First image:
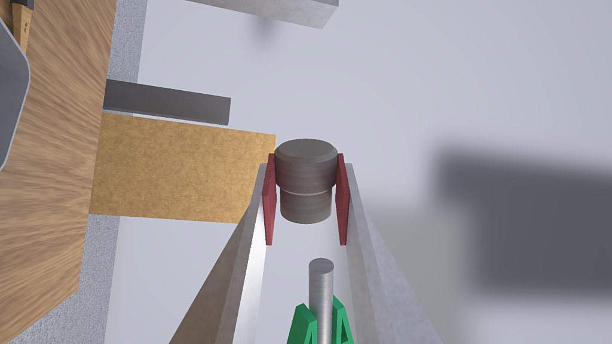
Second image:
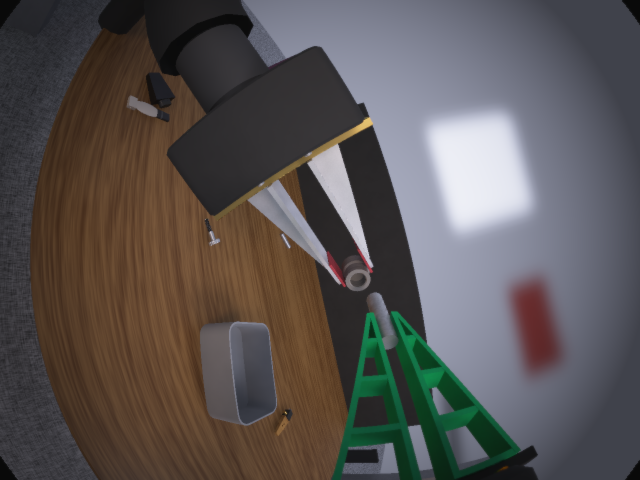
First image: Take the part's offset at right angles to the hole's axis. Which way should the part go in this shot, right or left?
It should go left.
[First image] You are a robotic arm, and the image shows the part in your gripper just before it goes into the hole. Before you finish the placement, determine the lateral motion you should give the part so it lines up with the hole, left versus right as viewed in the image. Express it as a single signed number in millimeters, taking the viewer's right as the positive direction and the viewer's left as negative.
-6.6 mm
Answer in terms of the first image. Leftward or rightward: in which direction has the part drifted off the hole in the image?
Rightward
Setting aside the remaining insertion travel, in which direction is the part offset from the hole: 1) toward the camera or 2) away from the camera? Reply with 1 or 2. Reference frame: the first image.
2
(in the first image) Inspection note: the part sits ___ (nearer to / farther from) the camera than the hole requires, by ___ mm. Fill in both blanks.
Farther from, 3.2 mm
